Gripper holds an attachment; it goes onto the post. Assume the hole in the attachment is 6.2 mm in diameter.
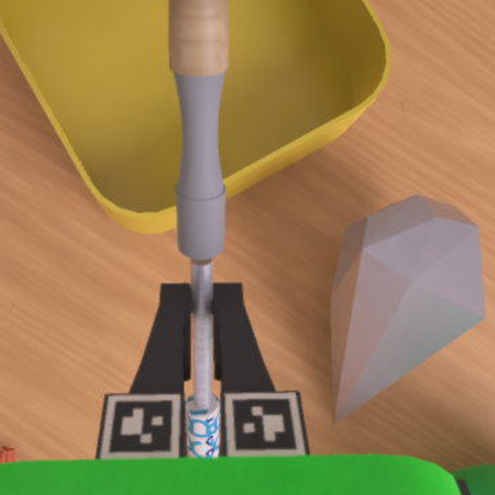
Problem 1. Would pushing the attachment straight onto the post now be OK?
Yes. It's lined up and straight, so guide it straight on.
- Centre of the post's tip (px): [201, 259]
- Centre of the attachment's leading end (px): [201, 246]
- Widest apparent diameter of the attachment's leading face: 46 px
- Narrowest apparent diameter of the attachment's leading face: 27 px
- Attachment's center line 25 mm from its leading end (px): [200, 158]
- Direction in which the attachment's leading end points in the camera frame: [-0.01, 0.78, 0.62]
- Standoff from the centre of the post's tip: 4.1 mm
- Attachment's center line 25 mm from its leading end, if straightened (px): [200, 159]
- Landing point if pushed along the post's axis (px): [201, 259]
